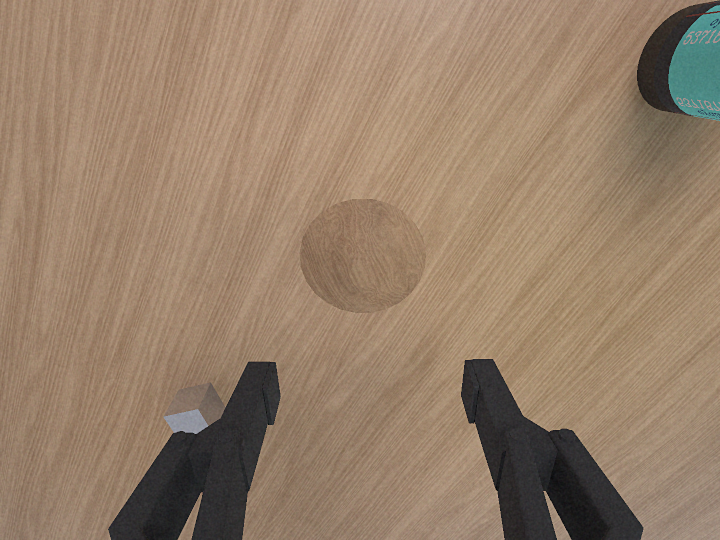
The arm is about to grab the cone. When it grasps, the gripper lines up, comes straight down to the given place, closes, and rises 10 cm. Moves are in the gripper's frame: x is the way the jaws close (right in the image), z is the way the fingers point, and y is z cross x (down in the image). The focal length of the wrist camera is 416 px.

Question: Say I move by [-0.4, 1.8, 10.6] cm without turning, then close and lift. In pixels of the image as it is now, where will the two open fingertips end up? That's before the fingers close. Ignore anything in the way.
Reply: [306, 290] and [420, 289]

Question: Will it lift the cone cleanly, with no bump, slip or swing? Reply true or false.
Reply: false
